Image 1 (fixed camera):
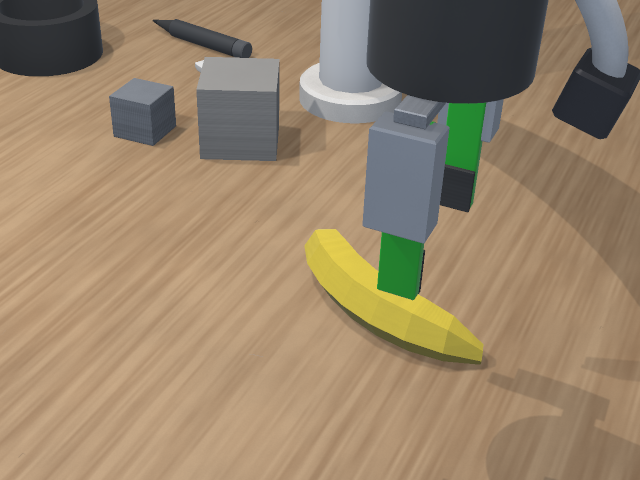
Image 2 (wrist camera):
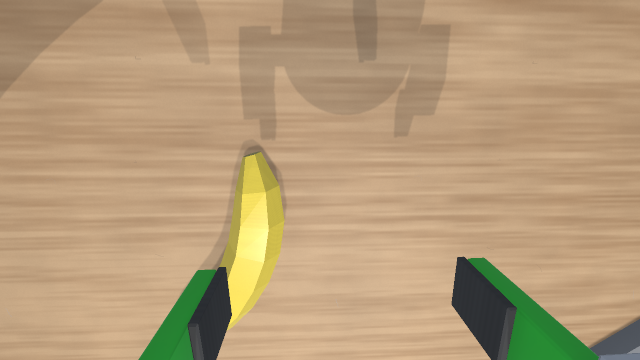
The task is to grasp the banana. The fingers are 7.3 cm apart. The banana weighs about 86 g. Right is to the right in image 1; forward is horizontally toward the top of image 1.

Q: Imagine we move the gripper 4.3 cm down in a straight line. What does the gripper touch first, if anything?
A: Nothing
